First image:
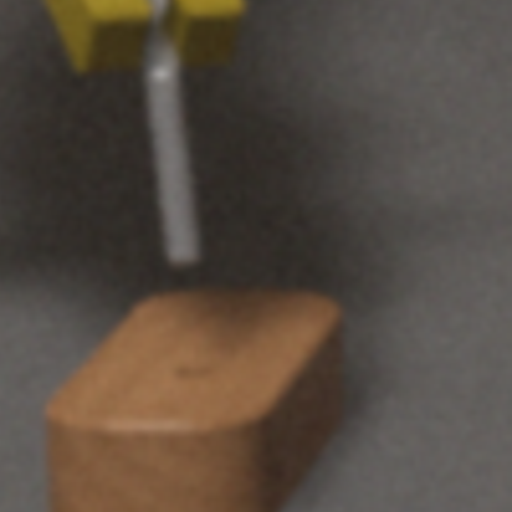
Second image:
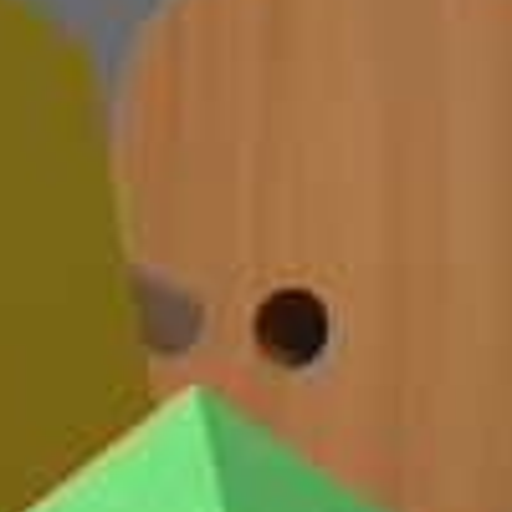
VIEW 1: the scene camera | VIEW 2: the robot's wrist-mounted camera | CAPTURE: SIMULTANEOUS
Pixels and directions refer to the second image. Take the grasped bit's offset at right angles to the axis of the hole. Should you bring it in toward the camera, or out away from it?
Out away from it
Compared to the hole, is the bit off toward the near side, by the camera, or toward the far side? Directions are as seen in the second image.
Toward the near side, 1.8 mm.
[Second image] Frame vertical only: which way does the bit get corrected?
Toward the top
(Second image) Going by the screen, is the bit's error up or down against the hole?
The error is down on the screen.
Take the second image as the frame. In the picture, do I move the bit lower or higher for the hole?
Move it higher in the picture.
